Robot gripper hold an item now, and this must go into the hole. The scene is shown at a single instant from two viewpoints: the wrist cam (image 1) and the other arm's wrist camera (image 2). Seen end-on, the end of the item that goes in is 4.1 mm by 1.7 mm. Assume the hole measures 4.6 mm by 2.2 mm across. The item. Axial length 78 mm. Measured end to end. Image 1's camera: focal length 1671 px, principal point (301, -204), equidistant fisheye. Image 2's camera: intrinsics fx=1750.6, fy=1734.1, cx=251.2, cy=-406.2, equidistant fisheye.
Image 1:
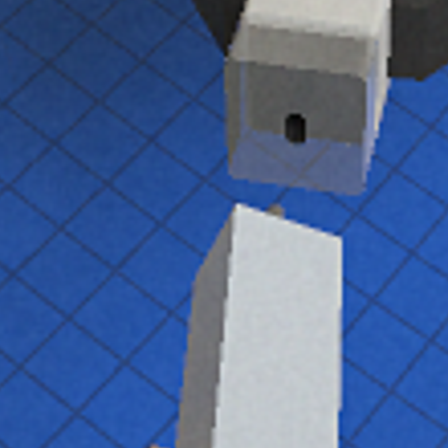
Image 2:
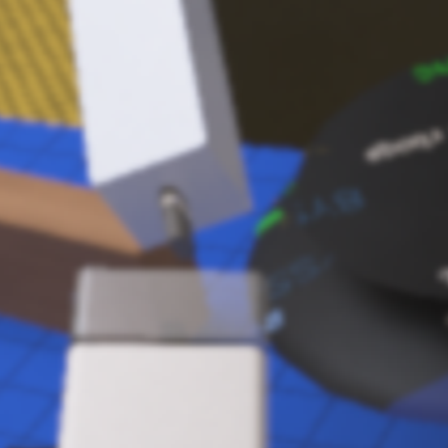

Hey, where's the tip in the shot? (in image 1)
(270, 218)

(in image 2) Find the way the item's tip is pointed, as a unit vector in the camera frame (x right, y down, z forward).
[0.16, 0.50, -0.85]

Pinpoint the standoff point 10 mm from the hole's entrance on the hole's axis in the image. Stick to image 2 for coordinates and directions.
(178, 250)

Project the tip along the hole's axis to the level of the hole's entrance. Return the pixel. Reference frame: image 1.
(293, 140)

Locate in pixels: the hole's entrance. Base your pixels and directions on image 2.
(174, 337)

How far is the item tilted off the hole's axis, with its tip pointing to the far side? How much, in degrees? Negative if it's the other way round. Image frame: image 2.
3

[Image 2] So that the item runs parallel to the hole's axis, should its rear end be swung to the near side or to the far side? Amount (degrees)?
3° to the far side

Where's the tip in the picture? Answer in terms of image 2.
(182, 248)

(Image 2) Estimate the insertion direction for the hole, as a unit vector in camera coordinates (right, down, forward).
[-0.01, 0.45, -0.89]

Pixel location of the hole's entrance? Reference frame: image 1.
(295, 129)

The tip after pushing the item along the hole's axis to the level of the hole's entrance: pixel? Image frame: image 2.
(177, 350)

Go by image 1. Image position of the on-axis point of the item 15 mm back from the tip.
(263, 323)

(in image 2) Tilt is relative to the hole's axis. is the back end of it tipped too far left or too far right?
left

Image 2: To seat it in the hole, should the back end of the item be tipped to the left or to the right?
right

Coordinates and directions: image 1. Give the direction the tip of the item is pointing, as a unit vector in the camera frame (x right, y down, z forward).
[0.03, -0.47, 0.88]

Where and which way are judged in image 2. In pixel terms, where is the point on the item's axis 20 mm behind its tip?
(155, 89)

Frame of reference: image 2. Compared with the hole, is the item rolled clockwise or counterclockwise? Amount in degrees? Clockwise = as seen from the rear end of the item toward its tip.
Unclear from this view: probably between 40° clockwise and 7° clockwise. I'd look again from closer, or from another side.

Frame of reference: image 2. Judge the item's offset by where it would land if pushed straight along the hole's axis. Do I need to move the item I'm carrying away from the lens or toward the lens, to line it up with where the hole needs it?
I need to move it toward the lens.

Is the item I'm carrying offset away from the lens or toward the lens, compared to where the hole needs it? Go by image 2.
It's offset away from the lens.

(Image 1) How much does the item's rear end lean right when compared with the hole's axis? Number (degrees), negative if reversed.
8

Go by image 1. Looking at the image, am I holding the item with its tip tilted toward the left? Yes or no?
Yes
